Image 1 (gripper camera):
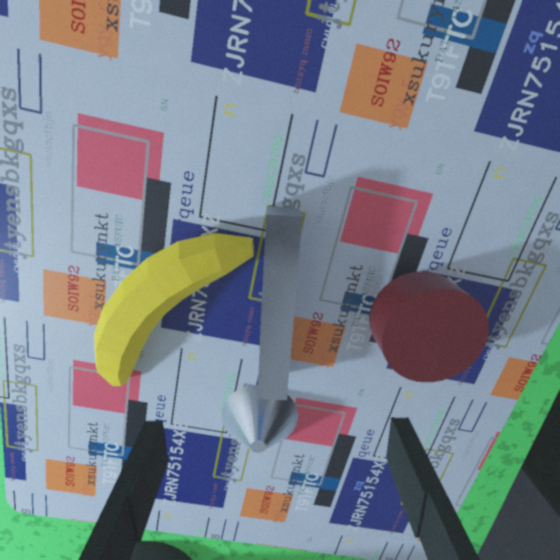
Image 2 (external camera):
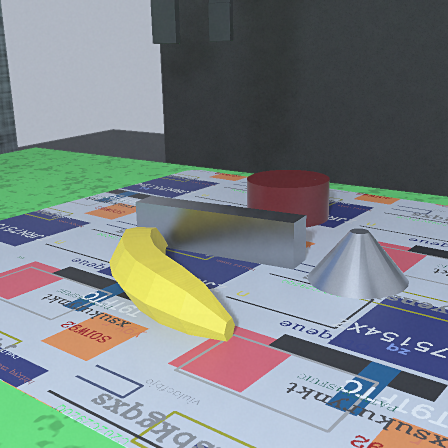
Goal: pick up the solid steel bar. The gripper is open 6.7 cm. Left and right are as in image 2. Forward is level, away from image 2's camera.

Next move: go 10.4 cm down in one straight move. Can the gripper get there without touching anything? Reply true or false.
true
